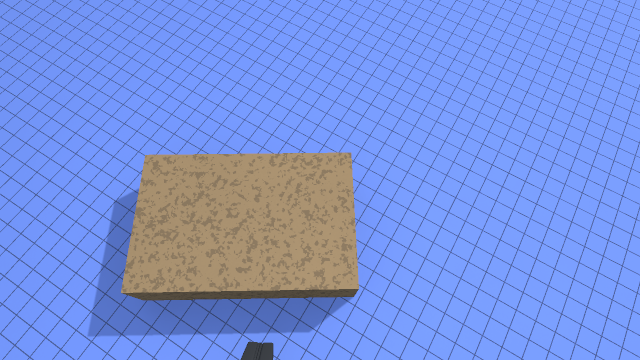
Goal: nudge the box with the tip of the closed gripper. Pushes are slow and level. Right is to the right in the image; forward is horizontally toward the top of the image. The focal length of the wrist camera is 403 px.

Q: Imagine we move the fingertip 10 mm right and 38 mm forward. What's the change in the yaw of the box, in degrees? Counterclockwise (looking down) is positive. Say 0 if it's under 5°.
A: 15

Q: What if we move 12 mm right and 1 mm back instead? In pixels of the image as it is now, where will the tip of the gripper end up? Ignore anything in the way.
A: [289, 356]

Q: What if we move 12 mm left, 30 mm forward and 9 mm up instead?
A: [233, 276]
